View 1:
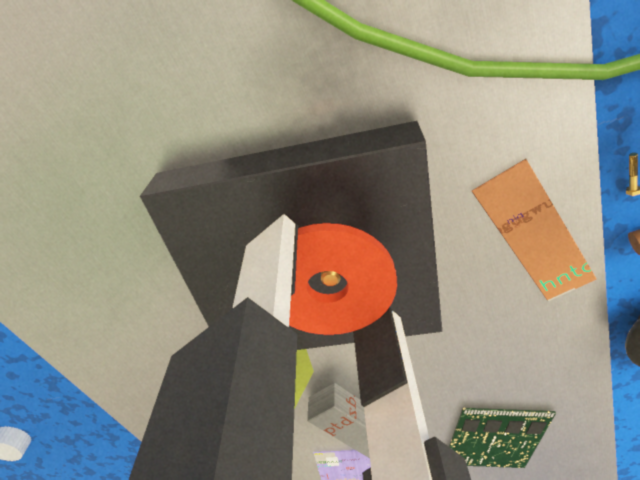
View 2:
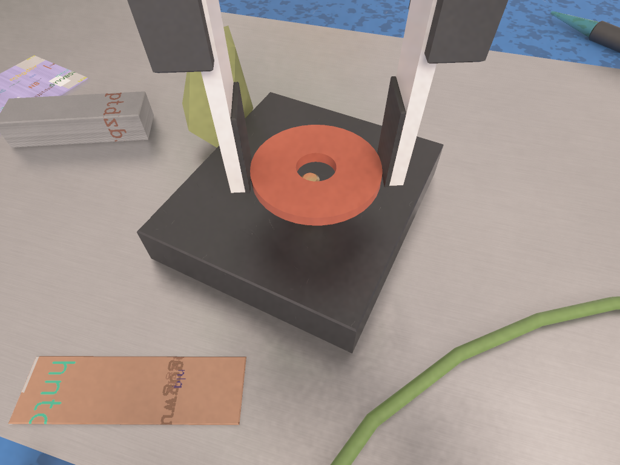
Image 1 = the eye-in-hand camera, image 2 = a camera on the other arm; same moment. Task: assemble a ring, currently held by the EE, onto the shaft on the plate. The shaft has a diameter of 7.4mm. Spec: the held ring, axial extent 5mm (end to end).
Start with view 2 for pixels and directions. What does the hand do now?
It's lined up and straight, so slide it straight on.
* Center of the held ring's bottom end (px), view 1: (327, 279)
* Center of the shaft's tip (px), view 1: (330, 280)
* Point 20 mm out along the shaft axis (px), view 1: (330, 319)
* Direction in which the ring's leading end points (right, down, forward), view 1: [0.03, -0.58, 0.81]
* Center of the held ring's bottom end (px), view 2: (316, 175)
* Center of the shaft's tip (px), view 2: (310, 177)
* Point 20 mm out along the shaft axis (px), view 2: (309, 137)
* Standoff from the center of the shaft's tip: 1.8 mm
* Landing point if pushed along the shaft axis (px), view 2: (316, 178)
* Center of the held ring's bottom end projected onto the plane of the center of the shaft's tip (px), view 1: (327, 275)
